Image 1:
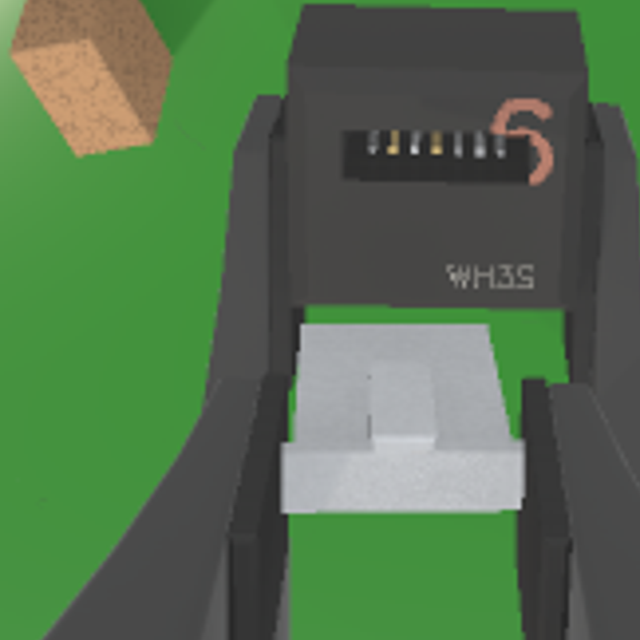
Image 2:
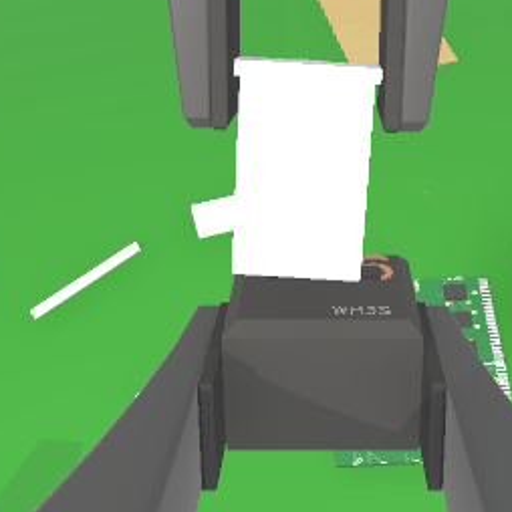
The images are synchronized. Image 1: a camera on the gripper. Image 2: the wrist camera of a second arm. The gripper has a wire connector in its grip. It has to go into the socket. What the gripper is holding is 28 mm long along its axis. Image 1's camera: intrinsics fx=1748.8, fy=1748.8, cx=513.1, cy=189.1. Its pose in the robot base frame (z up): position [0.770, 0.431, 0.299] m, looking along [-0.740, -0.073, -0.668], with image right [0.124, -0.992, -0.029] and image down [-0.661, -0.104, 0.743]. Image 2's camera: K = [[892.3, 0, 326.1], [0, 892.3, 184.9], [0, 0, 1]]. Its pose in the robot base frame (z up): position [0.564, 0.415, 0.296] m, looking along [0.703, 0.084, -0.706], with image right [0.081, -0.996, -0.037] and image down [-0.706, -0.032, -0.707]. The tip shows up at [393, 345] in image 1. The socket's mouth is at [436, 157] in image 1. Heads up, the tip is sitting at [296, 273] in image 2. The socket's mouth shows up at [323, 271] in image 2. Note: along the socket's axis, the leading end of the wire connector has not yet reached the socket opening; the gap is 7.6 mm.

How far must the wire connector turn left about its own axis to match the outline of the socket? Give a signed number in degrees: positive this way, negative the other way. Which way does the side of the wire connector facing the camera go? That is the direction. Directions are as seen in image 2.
0
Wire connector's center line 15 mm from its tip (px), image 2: [302, 164]

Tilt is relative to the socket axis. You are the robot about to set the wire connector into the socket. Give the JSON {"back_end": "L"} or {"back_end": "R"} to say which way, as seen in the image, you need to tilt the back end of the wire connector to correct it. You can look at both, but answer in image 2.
{"back_end": "L"}

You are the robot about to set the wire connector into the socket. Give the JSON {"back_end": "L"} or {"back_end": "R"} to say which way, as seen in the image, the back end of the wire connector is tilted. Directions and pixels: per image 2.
{"back_end": "R"}
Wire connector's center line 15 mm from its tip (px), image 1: [398, 411]
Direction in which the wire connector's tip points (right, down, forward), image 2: [-0.06, 0.97, 0.23]
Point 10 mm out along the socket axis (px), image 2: [322, 212]

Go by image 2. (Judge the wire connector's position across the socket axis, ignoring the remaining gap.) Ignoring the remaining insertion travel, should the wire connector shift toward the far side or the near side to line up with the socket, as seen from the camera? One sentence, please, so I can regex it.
It should shift toward the far side.

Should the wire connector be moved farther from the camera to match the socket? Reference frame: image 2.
Yes
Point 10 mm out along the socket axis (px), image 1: [434, 201]

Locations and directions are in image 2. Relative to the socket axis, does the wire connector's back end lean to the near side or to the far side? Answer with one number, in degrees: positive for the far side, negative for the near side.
7

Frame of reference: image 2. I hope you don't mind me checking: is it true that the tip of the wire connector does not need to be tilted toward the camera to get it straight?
Yes
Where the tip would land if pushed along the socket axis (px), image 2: [297, 322]
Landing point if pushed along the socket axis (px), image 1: [396, 307]
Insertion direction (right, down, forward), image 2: [0.00, 0.94, 0.35]
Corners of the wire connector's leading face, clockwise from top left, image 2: [235, 263], [358, 271], [359, 282], [231, 274]

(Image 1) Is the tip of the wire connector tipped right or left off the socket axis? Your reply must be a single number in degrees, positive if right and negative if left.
-3

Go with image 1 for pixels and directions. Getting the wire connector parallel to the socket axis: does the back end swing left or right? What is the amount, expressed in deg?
3° left
